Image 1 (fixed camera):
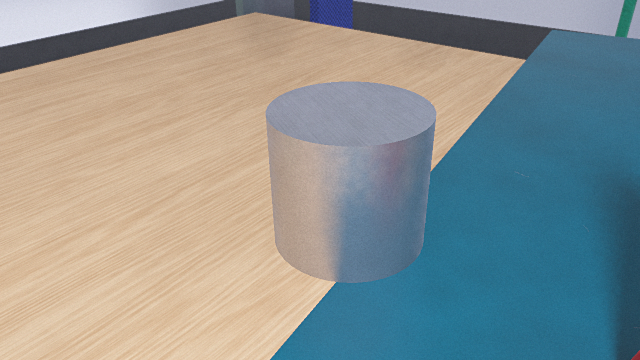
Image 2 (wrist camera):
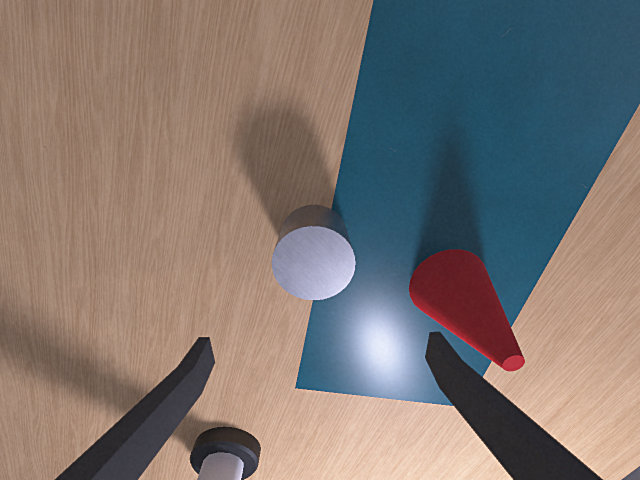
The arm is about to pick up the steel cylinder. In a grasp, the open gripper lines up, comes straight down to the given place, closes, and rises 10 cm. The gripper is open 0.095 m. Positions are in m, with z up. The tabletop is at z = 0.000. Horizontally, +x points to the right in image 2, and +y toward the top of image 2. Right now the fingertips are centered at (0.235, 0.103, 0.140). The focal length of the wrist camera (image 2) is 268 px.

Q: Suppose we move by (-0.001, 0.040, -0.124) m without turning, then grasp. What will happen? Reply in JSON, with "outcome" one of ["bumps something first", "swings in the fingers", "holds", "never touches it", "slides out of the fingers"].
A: {"outcome": "never touches it"}

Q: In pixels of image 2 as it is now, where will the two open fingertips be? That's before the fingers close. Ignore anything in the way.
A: (257, 194) and (374, 192)

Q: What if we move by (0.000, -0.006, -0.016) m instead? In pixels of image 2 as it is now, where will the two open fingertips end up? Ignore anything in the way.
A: (225, 334) and (412, 330)

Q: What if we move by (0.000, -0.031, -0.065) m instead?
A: (251, 311) and (385, 309)

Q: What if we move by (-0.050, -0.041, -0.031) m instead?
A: (157, 362) and (314, 358)

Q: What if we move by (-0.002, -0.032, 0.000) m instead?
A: (218, 400) and (412, 395)

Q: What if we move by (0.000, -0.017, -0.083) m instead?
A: (255, 281) and (381, 279)

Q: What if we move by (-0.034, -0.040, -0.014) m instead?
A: (171, 386) and (344, 382)

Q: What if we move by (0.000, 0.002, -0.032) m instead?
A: (232, 302) and (405, 298)
